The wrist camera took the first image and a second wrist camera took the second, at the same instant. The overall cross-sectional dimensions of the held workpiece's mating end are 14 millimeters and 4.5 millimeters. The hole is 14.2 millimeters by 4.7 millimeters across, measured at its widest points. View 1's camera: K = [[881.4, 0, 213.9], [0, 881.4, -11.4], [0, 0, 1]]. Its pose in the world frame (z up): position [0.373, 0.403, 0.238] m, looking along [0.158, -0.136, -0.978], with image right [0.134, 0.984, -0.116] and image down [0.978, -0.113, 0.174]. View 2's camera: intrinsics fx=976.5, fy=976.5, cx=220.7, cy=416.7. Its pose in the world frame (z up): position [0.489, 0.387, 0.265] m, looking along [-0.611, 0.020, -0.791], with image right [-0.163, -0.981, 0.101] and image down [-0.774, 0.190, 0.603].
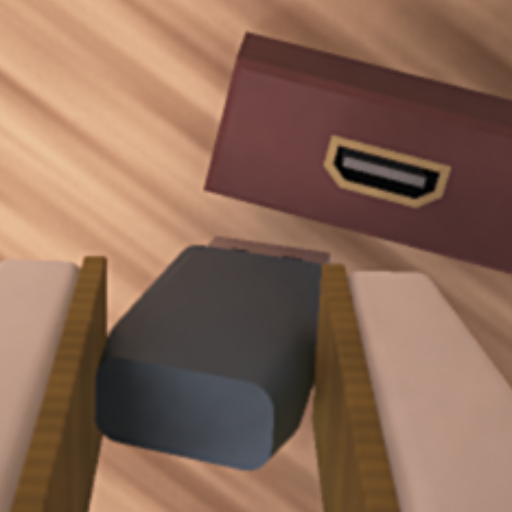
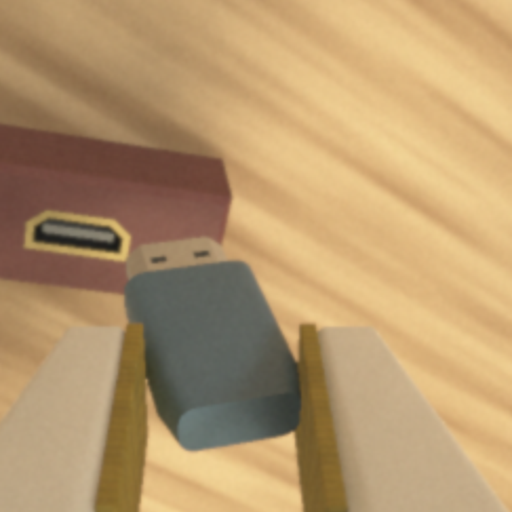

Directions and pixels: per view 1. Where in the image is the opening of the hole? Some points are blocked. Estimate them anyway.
(384, 174)
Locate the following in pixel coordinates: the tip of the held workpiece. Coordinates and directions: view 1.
(271, 261)
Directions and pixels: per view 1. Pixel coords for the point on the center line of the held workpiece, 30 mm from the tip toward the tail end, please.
(201, 379)
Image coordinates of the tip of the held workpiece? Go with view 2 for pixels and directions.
(173, 253)
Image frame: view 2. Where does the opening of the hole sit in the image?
(78, 235)
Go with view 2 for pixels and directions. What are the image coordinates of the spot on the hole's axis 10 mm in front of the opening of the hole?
(77, 265)
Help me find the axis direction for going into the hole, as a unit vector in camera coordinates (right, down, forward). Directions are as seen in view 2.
[-0.10, -0.60, 0.79]
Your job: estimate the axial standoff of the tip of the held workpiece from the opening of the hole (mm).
17.5 mm
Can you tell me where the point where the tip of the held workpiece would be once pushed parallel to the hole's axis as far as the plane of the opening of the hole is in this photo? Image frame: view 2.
(166, 201)
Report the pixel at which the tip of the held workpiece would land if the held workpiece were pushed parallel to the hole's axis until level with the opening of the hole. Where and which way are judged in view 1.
(278, 202)
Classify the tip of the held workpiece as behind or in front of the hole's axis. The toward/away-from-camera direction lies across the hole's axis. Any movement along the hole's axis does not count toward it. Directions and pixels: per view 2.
In front
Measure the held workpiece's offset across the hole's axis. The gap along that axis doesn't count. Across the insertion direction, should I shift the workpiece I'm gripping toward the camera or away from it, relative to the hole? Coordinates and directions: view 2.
I should shift it away from the camera.
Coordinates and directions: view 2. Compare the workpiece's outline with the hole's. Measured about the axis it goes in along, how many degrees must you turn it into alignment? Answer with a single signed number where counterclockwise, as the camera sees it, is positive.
-11 degrees
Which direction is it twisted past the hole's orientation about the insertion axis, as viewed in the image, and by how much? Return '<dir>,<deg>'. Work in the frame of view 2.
counterclockwise,11
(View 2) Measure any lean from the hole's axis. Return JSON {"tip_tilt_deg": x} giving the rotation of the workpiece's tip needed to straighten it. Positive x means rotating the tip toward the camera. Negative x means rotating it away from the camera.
{"tip_tilt_deg": -7}
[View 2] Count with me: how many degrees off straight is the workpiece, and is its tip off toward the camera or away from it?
7 degrees, toward the camera.
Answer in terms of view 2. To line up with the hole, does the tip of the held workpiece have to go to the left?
Yes
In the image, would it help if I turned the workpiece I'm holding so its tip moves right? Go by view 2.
Yes
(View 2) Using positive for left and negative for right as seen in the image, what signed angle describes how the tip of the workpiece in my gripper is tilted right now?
9°
